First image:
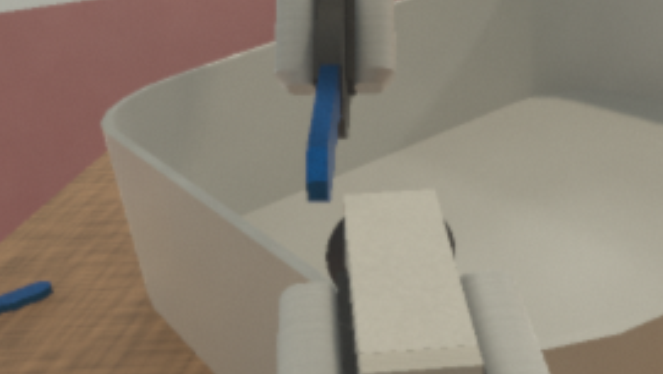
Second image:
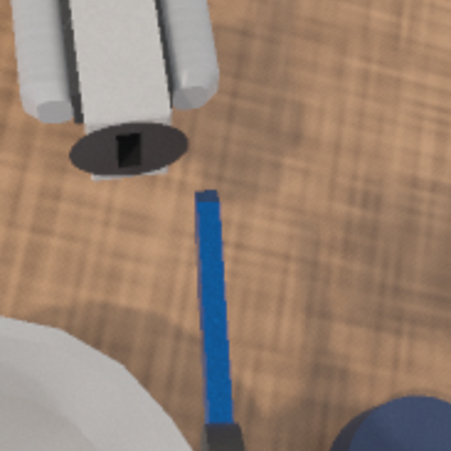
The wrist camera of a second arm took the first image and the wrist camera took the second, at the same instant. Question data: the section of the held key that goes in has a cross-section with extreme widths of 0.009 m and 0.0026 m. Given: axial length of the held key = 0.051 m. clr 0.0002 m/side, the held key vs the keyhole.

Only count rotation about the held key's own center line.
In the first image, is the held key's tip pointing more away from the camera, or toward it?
toward
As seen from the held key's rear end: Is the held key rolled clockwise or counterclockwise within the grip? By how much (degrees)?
0°
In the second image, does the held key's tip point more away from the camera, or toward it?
away
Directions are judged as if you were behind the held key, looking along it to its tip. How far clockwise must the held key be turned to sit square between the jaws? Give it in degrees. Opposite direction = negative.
0
